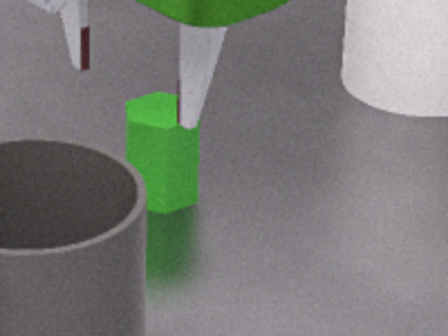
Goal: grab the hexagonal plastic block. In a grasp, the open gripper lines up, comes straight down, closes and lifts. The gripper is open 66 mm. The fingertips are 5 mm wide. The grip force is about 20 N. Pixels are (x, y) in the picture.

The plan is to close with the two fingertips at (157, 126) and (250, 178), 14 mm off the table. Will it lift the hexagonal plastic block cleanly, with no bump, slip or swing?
No.
